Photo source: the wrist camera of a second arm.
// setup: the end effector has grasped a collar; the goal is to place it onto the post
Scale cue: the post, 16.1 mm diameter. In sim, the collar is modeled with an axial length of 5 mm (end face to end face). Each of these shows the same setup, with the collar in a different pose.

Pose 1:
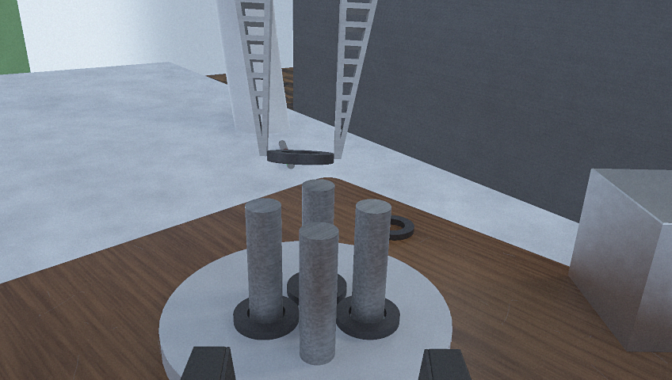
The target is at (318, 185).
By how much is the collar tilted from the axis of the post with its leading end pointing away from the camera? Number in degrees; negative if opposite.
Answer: -14.6

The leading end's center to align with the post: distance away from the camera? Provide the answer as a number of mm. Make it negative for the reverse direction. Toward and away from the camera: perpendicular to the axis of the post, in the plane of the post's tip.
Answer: 2.4

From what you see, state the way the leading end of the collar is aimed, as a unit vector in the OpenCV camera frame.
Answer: [-0.04, 0.99, 0.14]

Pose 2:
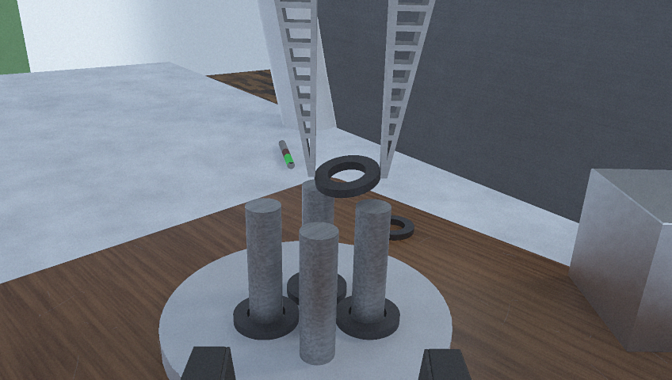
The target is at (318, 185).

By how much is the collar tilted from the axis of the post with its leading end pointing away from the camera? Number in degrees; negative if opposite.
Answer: 10.6

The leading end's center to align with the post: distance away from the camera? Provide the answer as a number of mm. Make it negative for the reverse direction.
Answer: 2.1

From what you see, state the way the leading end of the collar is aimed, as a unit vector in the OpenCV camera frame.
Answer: [0.14, 0.83, 0.54]

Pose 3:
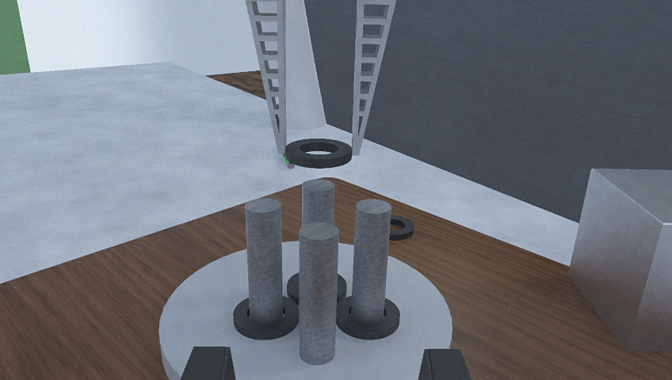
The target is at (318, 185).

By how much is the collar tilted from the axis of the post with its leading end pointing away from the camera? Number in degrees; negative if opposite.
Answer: 0.0

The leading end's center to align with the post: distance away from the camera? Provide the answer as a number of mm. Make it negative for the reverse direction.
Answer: 0.0

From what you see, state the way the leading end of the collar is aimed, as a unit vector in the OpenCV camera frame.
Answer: [-0.03, 0.92, 0.38]

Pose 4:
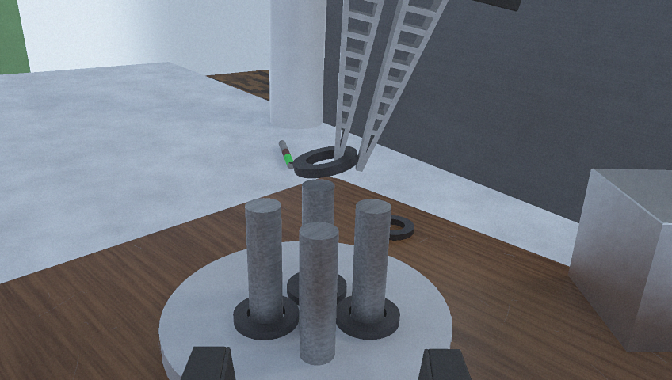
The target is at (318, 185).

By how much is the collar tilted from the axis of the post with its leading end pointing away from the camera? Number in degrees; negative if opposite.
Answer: -0.5

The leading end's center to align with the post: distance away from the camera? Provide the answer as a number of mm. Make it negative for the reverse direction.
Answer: -2.4

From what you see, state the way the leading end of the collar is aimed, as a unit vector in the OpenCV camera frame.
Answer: [0.19, 0.91, 0.37]

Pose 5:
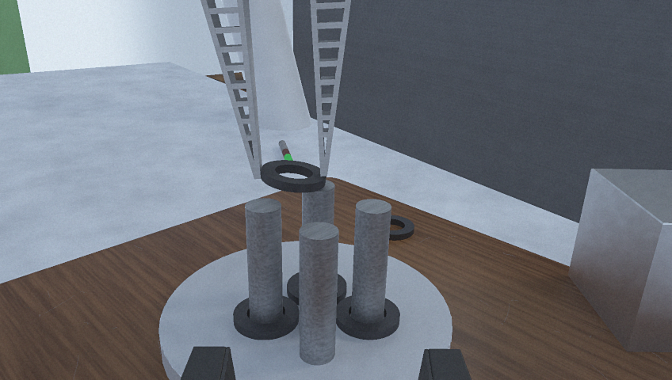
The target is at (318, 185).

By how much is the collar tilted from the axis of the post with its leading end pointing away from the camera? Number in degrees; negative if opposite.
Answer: -0.1

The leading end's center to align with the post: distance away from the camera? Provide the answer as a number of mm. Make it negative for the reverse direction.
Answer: -1.3

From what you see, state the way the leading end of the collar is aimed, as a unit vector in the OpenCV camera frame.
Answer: [-0.14, 0.92, 0.37]

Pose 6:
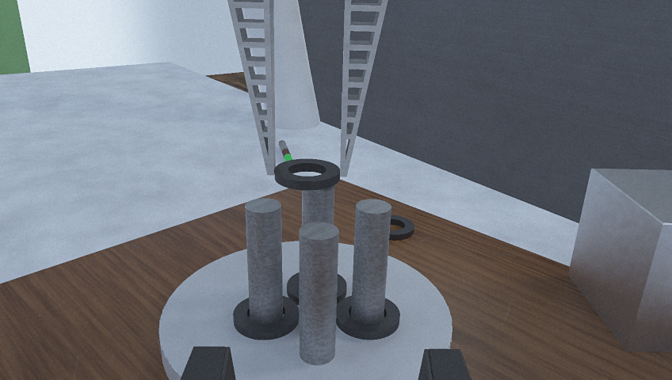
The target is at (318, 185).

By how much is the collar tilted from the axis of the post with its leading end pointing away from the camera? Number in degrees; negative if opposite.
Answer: 0.0

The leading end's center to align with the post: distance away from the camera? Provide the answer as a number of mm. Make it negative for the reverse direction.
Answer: -0.4

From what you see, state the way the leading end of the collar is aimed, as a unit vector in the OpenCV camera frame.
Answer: [-0.03, 0.92, 0.38]
